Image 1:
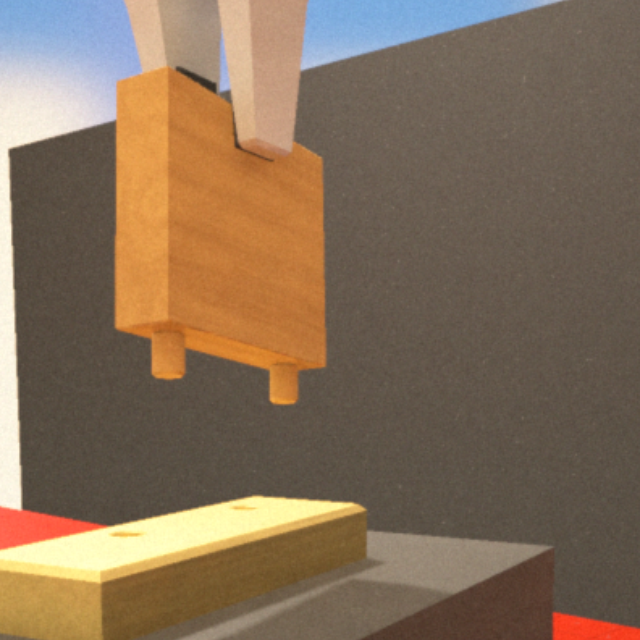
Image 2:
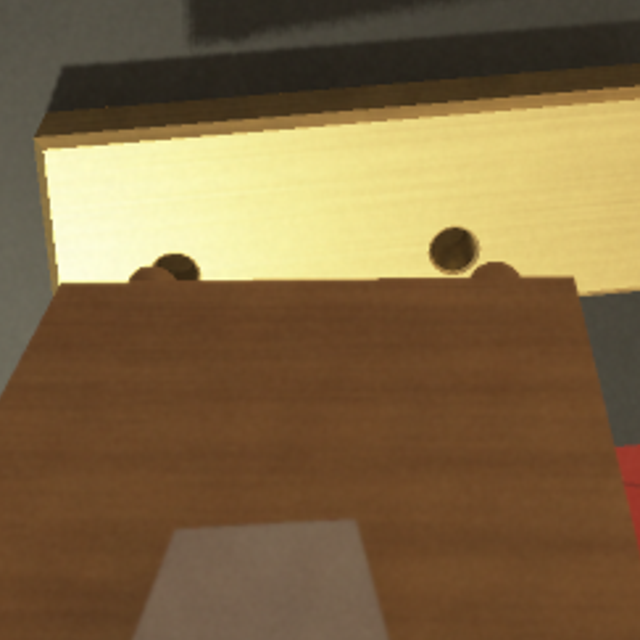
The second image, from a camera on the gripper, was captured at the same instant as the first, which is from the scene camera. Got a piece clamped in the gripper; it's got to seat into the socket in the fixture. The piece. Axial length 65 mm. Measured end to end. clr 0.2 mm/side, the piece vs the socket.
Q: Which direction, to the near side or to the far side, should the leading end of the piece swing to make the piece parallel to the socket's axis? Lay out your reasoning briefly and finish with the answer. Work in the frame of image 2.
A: Leading end at [322, 284]
30 mm back along its center line: [300, 438]
If it were straight, that would be at [345, 409]
The difference has a component of 22.0 px to the far side
At about 8.26 px/mm, that's 22.0 / 8.26 = 2.7 mm
Its tail end leans asin(2.7 / 30) = 5° that way, so its leading end points to the near side
Final answer: Far side
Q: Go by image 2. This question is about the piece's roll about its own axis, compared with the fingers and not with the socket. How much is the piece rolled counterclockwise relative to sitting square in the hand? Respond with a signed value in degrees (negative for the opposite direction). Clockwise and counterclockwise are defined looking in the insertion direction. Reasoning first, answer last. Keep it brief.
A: Across its leading end, its midline runs from [129, 286] to [521, 282]
Square in the fingers, that would run from [129, 285] to [521, 283]
So it's rolled about 0°
Final answer: 0
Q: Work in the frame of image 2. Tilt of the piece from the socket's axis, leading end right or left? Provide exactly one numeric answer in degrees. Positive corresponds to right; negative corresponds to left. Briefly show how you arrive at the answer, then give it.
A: Leading end at [322, 284]
30 mm back along its center line: [300, 438]
If it were straight, that would be at [345, 409]
The difference has a component of 49.2 px left
At about 9.24 px/mm, that's 49.2 / 9.24 = 5.3 mm
Its tail end leans asin(5.3 / 30) = 10° that way, so its leading end points right
Final answer: 10
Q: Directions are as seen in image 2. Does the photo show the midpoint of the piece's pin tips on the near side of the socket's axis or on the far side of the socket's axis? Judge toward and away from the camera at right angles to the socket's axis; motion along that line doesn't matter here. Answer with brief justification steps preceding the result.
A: Image 2: leading end at [322, 284], socket at [315, 263]
Image 1: leading end at [230, 390], socket at [191, 519]
Let g be the gap along the axis, d the offset away from image 2's camera, and s the offset to the right in image 2
s ≈ 0.4 mm
In image 2 it looks 2.8 mm out along the axis: 0.43 g + 0.9 d = 2.8
In image 1 it looks 30.0 mm out along the axis: 0.99 g + 0.08 d - 0.13 s = 30.0
Solving: g = 31.3 mm, d = -11.8 mm
Final answer: Near side
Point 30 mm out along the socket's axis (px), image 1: [188, 395]
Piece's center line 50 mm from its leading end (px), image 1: [229, 183]
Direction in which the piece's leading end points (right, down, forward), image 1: [0.02, 0.99, -0.10]
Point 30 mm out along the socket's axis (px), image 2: [332, 358]
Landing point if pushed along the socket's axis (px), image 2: [306, 196]
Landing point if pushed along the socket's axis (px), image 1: [233, 522]
